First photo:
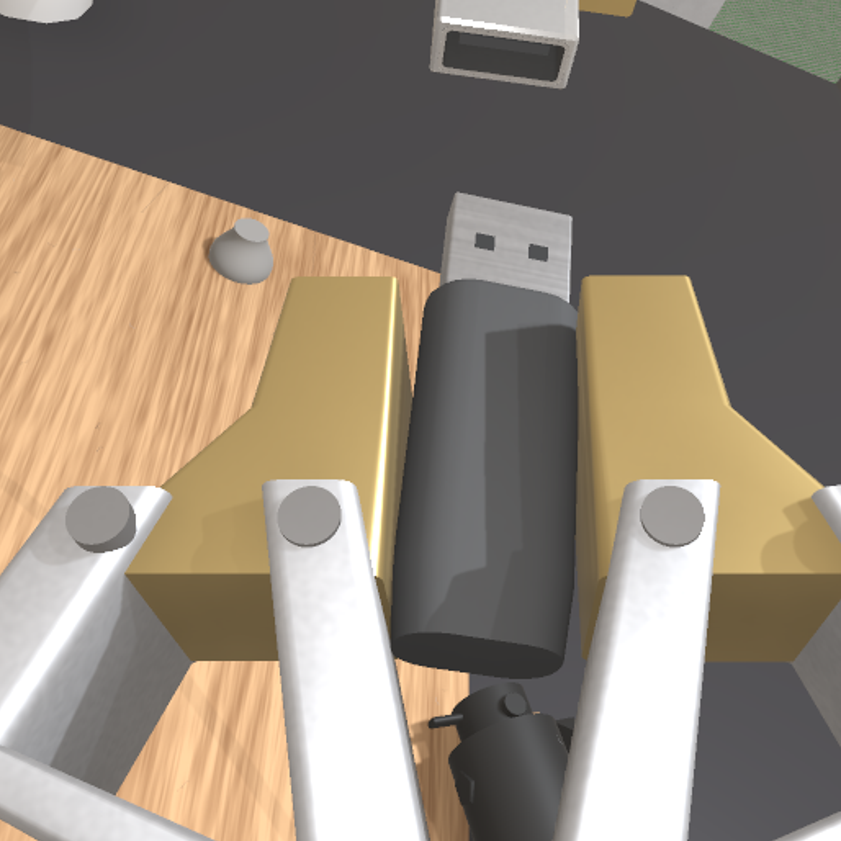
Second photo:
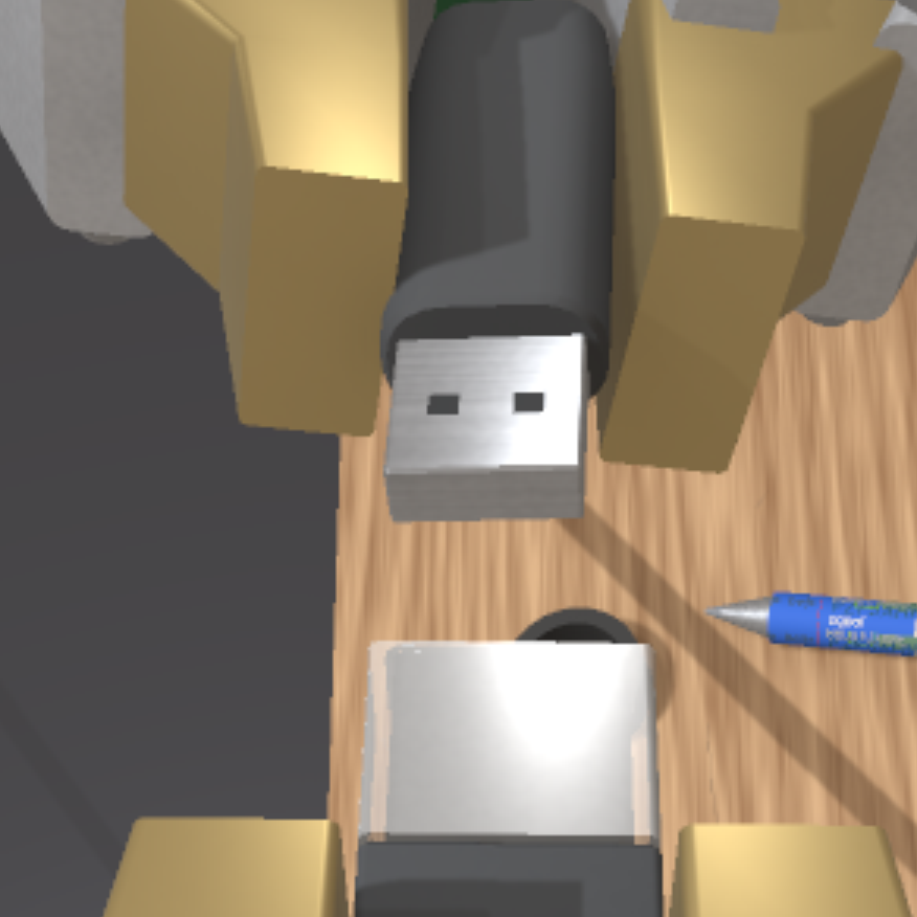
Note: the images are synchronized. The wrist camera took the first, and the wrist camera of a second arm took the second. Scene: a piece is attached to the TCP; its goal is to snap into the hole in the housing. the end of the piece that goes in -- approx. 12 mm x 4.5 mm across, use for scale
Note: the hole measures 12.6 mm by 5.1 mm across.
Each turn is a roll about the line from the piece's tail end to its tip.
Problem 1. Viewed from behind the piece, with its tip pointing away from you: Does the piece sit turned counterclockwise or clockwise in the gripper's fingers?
Clockwise

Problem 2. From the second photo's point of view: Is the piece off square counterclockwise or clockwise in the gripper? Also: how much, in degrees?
Counterclockwise, 13°

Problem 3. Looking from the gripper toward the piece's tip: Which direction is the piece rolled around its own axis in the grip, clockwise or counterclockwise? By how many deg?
Clockwise, 13°

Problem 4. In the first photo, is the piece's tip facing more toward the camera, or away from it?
Away
